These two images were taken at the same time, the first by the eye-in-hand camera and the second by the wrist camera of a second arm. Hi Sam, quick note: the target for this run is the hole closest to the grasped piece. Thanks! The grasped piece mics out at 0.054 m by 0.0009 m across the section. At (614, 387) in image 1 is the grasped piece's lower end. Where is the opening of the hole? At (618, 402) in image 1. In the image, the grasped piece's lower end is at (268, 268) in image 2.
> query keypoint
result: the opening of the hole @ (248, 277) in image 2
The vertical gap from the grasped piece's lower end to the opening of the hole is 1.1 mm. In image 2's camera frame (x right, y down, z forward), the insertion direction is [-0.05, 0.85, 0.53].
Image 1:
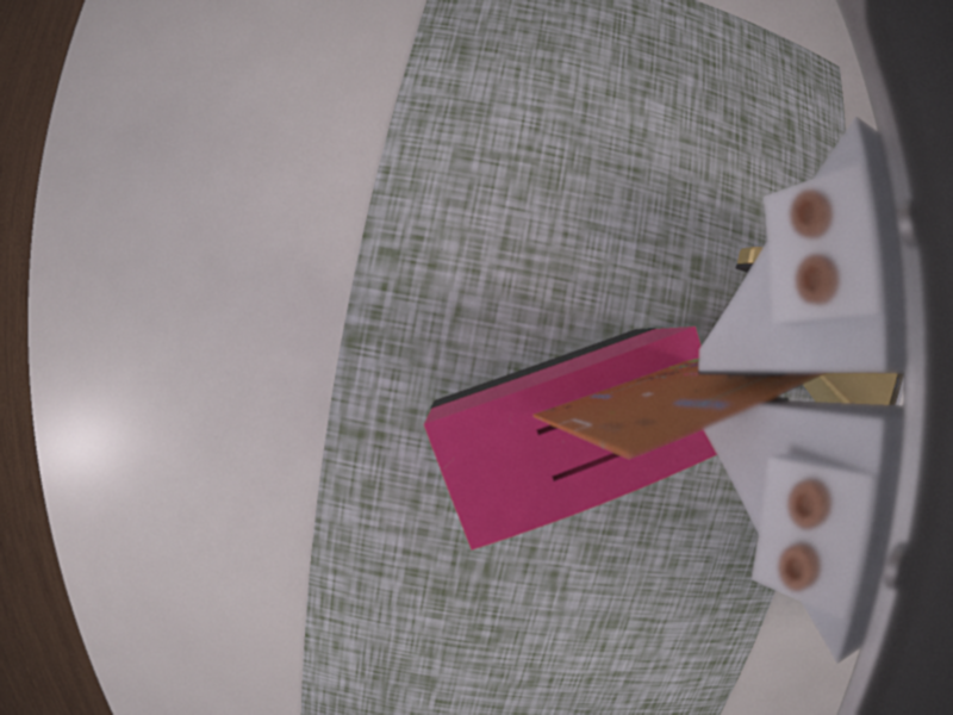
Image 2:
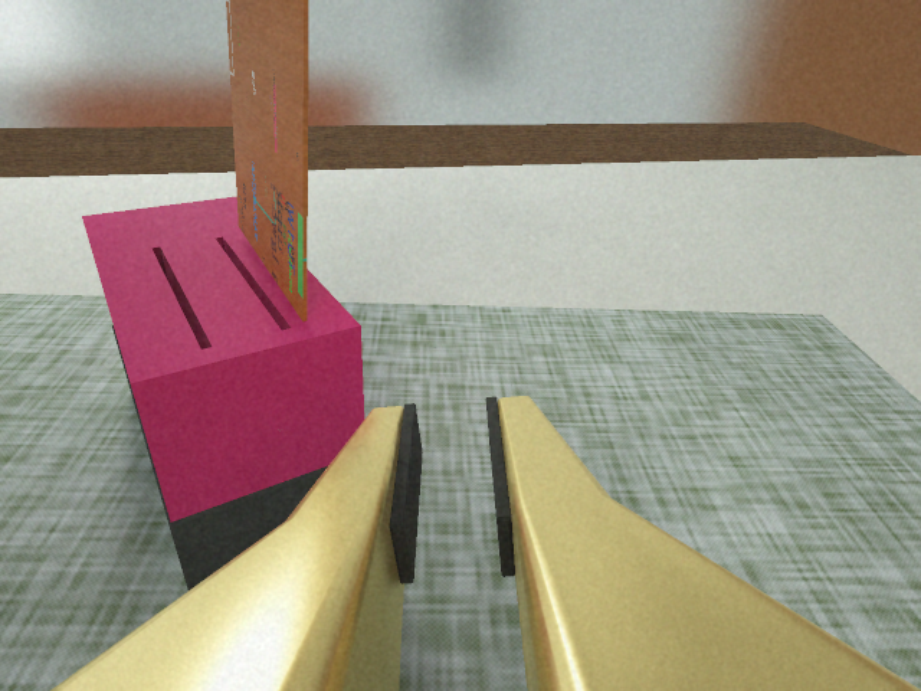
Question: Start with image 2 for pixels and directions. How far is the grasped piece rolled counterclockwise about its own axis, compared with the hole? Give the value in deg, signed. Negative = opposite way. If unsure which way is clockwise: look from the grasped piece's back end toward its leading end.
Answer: -2
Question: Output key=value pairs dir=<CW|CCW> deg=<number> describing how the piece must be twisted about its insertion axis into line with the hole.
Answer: dir=CCW deg=2
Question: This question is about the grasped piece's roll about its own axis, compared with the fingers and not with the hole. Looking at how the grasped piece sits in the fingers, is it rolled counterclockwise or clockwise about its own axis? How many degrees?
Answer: counterclockwise, 19°
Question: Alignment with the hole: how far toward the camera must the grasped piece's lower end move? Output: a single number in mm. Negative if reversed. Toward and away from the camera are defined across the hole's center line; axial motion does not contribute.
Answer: 1.4
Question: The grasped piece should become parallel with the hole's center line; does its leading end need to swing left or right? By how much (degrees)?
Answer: right, 5°
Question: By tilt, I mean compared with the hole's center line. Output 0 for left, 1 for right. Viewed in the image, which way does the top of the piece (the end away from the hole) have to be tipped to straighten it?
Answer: 0
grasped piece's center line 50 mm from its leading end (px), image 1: (684, 388)
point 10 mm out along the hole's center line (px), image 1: (628, 406)
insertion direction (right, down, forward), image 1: [-0.02, -0.03, 1.00]
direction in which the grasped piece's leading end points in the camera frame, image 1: [-0.03, 0.06, 1.00]
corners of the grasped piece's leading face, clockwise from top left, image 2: (239, 229), (243, 229), (304, 318), (300, 319)
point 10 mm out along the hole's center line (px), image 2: (242, 237)
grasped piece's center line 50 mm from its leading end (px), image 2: (261, 40)
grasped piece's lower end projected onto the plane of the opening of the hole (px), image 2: (268, 272)
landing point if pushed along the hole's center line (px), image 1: (613, 387)
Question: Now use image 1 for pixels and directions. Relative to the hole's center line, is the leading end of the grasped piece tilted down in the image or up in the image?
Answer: down
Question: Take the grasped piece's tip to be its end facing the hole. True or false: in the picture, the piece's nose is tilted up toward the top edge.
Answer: False
